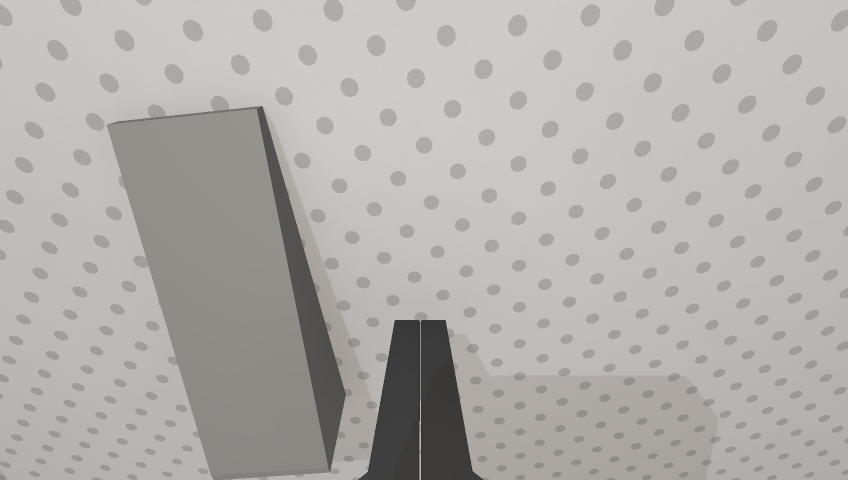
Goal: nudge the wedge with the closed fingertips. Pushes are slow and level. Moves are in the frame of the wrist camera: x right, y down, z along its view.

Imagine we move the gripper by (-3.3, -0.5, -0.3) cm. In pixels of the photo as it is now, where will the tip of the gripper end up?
(270, 319)

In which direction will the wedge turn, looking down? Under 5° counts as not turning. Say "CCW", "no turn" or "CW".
CCW
